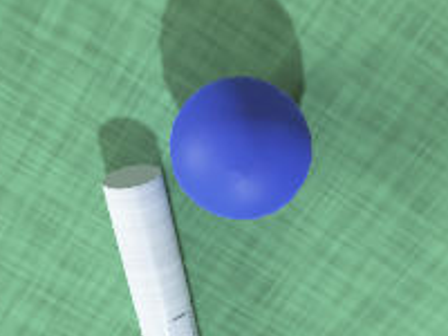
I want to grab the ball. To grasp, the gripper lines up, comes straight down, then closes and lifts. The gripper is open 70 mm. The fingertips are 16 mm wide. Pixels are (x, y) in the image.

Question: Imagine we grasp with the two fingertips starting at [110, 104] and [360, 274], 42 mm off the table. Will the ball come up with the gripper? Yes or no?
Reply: No
